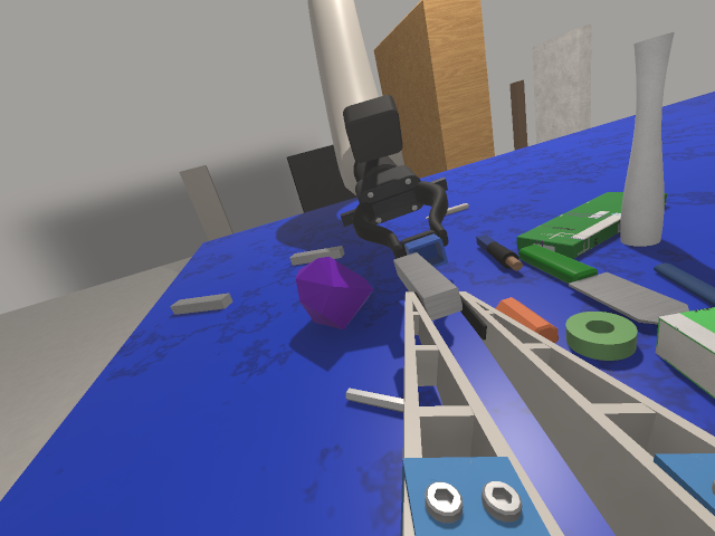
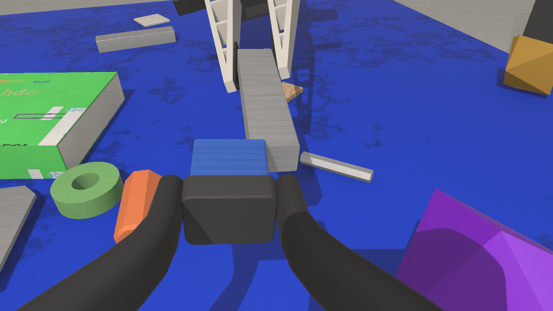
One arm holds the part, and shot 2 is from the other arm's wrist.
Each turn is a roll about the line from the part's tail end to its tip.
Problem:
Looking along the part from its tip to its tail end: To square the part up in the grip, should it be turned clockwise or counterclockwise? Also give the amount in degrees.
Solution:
counterclockwise, 17°
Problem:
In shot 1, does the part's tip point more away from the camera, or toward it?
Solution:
away
